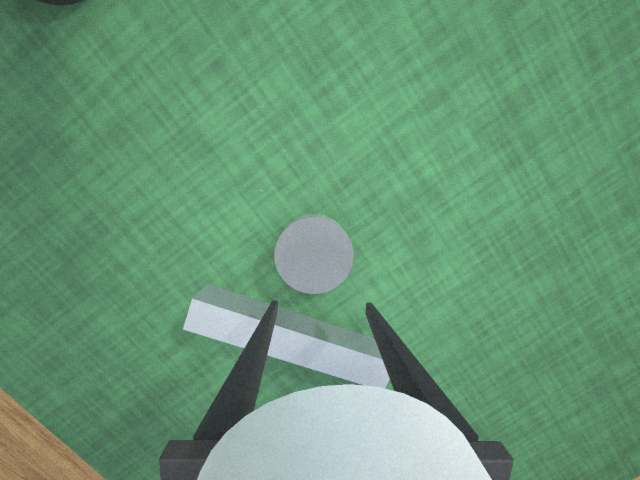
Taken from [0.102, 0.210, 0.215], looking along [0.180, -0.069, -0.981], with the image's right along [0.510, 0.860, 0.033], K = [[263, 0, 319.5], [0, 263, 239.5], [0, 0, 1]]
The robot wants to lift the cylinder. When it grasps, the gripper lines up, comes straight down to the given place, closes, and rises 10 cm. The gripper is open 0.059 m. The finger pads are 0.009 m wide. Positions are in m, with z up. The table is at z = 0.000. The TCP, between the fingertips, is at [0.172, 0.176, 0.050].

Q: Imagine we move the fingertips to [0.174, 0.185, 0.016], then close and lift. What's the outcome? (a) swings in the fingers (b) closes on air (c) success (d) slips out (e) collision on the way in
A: e

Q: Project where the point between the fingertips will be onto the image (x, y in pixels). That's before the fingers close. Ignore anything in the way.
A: [331, 285]

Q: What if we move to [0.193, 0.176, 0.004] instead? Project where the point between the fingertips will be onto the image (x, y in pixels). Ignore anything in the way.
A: [332, 302]

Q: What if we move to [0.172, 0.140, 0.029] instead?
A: [279, 318]

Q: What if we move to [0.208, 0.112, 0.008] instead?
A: [277, 354]

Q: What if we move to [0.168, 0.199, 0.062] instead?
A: [350, 291]

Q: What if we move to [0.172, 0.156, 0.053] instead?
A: [296, 324]
